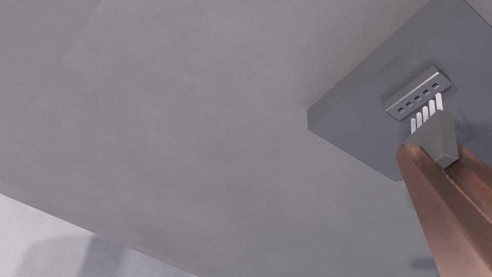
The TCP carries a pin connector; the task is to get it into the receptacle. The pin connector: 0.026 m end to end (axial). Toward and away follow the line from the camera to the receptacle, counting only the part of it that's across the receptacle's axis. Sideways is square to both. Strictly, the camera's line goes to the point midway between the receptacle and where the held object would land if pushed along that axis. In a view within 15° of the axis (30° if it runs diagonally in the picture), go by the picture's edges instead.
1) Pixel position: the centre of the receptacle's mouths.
(417, 98)
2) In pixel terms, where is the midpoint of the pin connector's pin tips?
(425, 107)
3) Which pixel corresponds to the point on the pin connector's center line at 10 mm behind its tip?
(426, 130)
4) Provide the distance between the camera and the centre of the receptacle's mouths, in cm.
13.6 cm
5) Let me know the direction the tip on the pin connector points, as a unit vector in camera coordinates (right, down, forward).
[0.24, -0.80, 0.55]
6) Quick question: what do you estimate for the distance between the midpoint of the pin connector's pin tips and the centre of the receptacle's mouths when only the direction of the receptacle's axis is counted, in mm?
6.9
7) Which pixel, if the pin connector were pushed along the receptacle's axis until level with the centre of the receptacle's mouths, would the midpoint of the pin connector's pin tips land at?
(419, 95)
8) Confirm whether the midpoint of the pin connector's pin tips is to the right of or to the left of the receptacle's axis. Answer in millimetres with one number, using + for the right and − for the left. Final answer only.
1.1
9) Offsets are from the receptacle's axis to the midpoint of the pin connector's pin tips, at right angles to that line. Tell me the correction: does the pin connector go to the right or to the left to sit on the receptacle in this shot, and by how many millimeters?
To the left, 1.1 millimeters
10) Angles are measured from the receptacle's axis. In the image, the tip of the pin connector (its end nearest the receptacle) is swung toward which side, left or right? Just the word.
right
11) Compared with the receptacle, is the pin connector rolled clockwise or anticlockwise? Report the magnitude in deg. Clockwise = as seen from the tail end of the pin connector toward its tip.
23° anticlockwise
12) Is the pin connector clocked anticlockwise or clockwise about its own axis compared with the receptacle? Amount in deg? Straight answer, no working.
23° anticlockwise
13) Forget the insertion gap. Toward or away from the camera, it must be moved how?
Away from the camera
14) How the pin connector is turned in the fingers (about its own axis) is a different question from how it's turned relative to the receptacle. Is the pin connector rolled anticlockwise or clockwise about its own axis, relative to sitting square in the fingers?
Clockwise
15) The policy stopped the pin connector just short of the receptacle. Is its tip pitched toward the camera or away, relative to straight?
Its tip is pitched toward the camera.
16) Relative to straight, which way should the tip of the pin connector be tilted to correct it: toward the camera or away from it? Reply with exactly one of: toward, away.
away
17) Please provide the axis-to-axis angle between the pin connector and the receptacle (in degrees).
13
